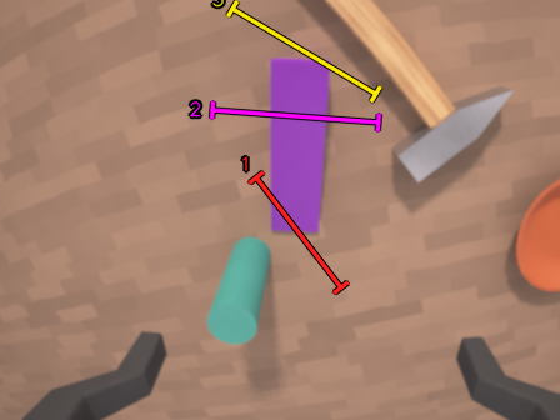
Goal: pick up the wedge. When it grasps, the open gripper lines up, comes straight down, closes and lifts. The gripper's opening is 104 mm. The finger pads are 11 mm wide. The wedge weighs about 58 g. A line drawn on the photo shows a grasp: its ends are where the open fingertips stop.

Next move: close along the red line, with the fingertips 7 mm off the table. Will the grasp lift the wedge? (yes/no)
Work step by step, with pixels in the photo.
Open fingertips: (256, 177) and (341, 287)
Way in: clear.
The fingers overlap it by 4 mm from their tips.
They only catch its edge, so the first finger pushes it aside.
Answer: no
